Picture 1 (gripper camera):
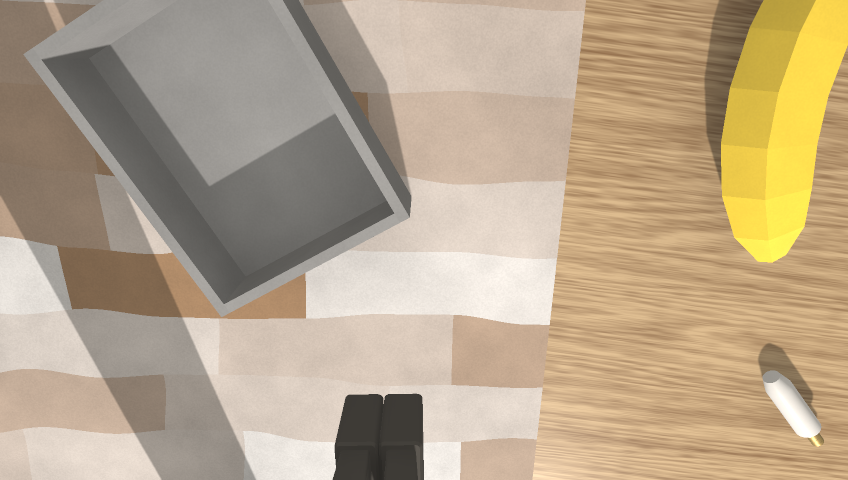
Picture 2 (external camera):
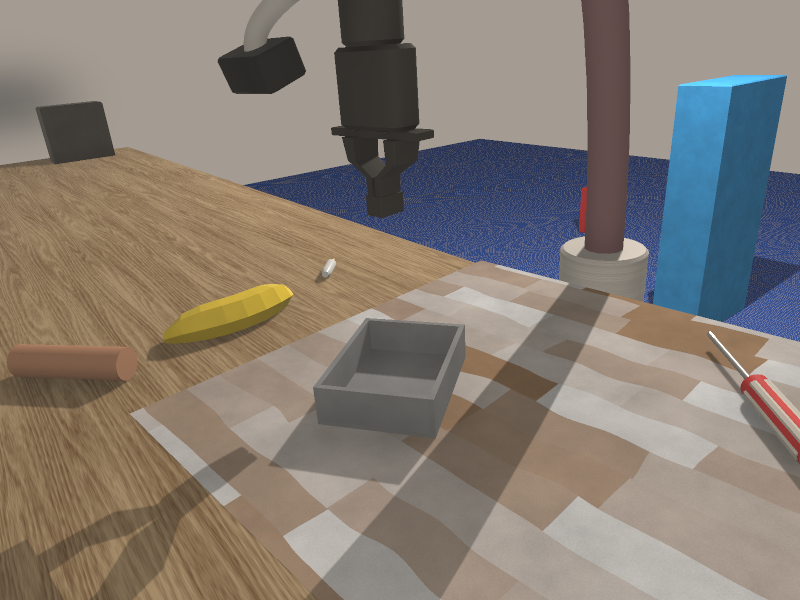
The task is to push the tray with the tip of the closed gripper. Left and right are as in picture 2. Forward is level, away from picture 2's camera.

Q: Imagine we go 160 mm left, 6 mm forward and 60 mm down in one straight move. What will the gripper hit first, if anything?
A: Nothing
